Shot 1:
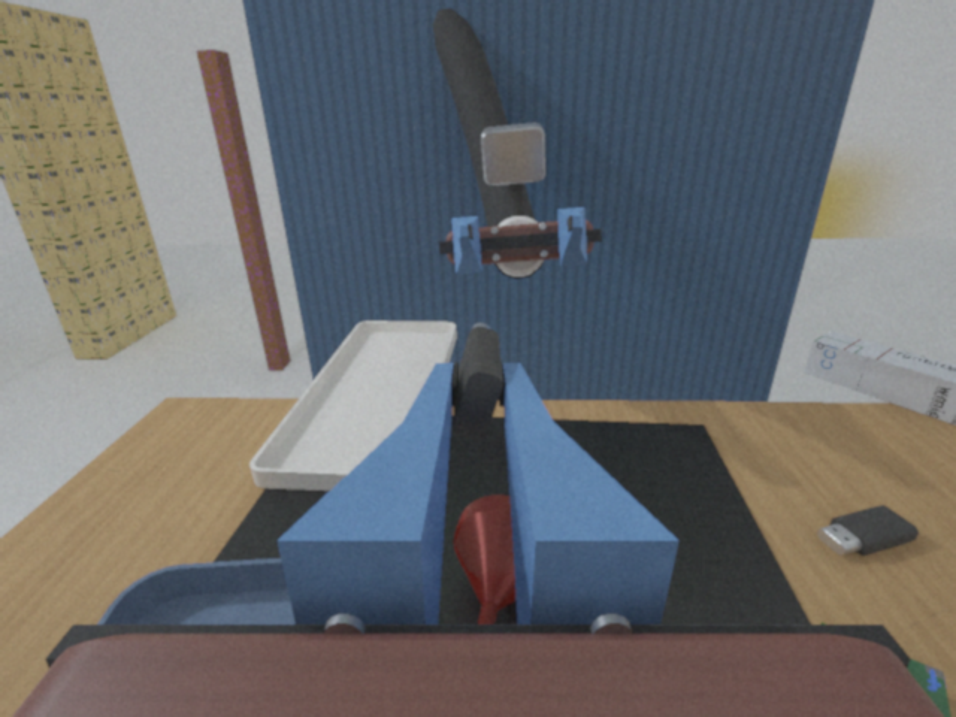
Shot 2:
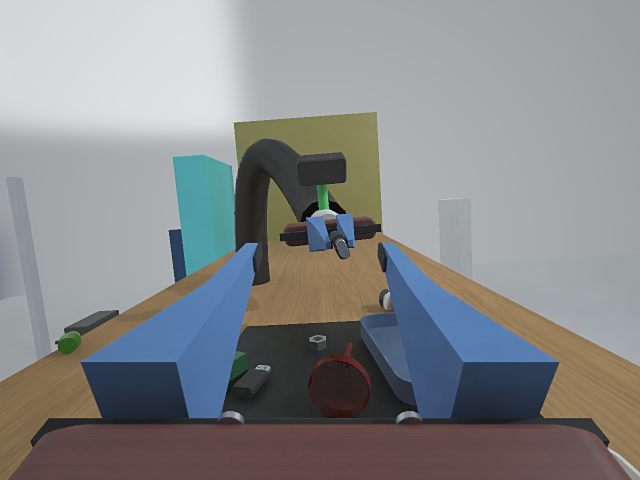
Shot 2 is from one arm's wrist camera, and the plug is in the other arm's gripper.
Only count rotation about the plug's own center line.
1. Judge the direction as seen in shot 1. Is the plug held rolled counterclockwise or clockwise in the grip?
clockwise
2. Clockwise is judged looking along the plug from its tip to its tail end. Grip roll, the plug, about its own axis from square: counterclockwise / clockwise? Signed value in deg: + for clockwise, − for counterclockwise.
-16
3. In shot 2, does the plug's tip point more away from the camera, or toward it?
toward
